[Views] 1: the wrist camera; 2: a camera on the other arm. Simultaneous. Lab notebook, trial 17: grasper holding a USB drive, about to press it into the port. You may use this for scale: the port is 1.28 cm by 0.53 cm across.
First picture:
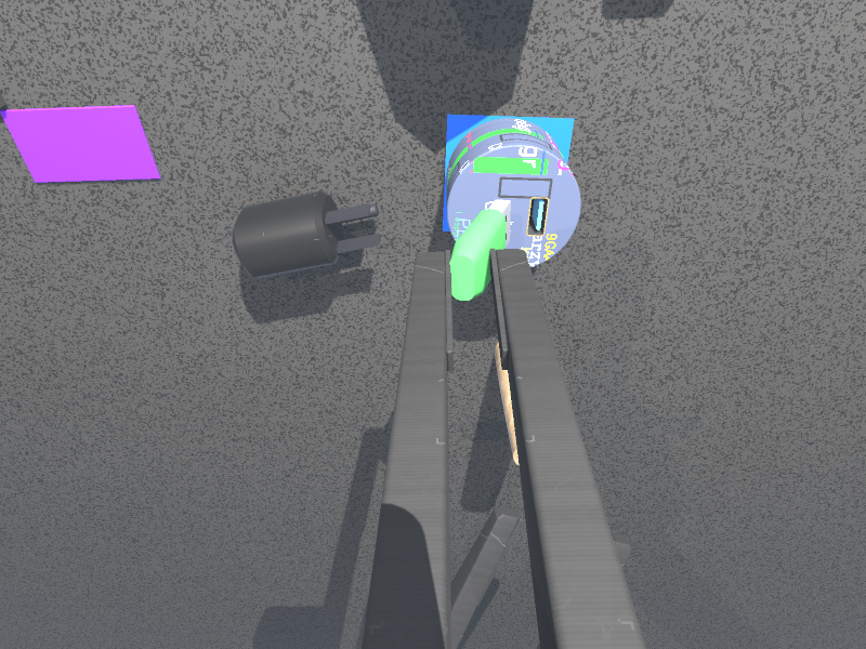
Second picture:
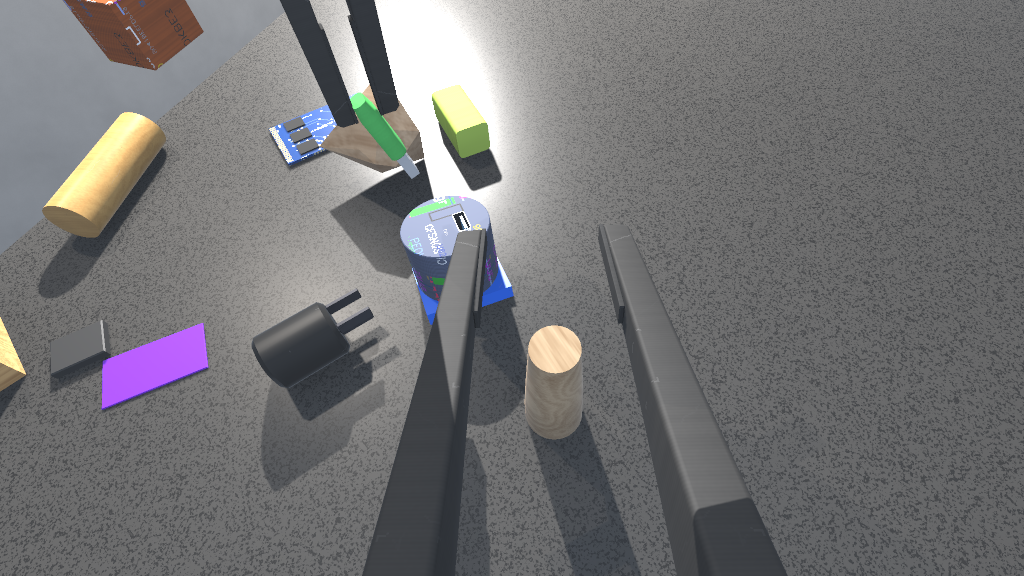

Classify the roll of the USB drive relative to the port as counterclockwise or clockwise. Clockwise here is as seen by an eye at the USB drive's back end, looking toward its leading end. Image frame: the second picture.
Counterclockwise
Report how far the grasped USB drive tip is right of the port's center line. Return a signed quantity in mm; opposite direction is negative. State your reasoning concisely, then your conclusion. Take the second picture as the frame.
Leading end at (412, 169), port at (461, 221)
Gap along the axis ≈ 28.4 mm
Pushed straight in, it lands at (427, 217)
Its miss has a component of 32.1 px left
Scale that way ≈ 2.07 px/mm
Offset = 32.1 / 2.07 = 15.5 mm
=> -15.5
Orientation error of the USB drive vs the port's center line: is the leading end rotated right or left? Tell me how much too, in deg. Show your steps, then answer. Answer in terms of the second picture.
Leading end at (412, 169)
30 mm back along its center line: (370, 117)
If it were straight, that would be at (393, 108)
The difference has a component of 24.3 px left
At about 2.52 px/mm, that's 24.3 / 2.52 = 9.6 mm
Its back end leans asin(9.6 / 30) = 19° that way, so its leading end points right
=> 19 degrees right
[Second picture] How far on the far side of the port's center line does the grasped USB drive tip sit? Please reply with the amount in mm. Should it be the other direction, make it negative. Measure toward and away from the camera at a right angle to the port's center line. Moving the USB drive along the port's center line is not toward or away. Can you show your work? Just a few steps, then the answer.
The second picture: leading end at (412, 169), port at (461, 221)
The first picture: leading end at (502, 220), port at (537, 217)
Let g be the gap along the axis, d the offset away from the second picture's camera, and s the offset to the right in the second picture
s ≈ -15.5 mm
In the second picture it looks 27.0 mm out along the axis: 0.76 g + 0.65 d + 0.03 s = 27.0
In the first picture it looks -2.4 mm out along the axis: 0.41 g - 0.8 d + 0.43 s = -2.4
Solving: g = 28.3 mm, d = 9.2 mm
=> 9.2
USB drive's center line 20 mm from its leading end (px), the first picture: (483, 247)
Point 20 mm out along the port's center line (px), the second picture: (453, 188)
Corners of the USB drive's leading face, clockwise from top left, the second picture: (404, 166), (412, 160), (420, 173), (411, 179)
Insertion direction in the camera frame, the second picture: [0.10, 0.64, 0.76]
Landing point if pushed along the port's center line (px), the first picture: (495, 185)
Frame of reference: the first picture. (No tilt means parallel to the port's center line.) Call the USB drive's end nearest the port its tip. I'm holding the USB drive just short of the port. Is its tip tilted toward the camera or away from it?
Away from the camera.
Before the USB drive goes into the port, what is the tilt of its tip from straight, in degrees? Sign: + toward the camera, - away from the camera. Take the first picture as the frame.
-8°
